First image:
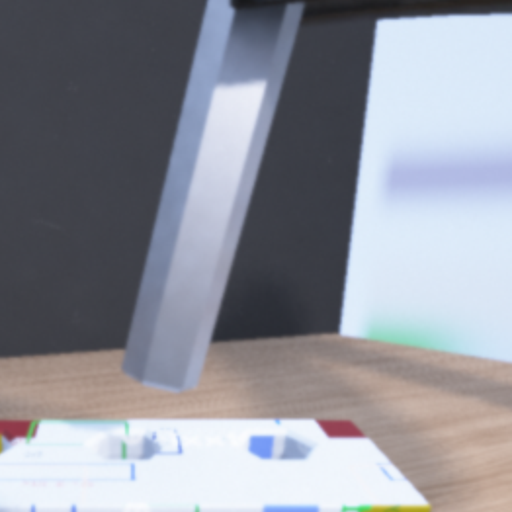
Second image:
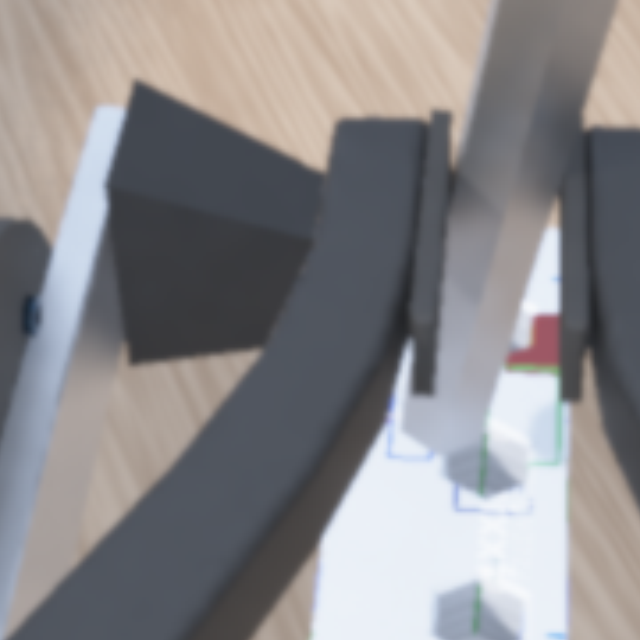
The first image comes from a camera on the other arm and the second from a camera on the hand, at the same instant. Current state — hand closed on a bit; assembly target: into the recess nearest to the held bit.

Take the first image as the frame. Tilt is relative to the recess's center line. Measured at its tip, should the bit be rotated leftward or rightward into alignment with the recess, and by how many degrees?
Rightward, 13°

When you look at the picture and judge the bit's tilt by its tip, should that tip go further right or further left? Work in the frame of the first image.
The tip should go further right.

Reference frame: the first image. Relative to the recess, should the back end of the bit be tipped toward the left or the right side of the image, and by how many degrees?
Toward the left side, 13 degrees

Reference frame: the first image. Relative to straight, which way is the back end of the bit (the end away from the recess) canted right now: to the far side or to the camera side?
Far side

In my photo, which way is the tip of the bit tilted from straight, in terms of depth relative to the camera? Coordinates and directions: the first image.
Toward the camera

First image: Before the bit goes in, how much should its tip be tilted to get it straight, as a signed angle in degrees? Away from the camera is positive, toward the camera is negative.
+6°

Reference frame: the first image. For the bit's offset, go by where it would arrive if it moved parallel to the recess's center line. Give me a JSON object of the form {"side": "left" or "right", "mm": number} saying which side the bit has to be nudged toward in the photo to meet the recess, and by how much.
{"side": "left", "mm": 4}

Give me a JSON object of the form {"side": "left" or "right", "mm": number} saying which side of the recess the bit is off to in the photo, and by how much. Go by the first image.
{"side": "right", "mm": 4}

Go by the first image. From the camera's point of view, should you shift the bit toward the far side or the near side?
The far side

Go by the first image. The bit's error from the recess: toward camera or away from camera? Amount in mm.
Toward camera, 5 mm.

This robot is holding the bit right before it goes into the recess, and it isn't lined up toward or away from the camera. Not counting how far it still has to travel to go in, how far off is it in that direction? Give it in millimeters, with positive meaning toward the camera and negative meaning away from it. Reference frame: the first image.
+5 mm
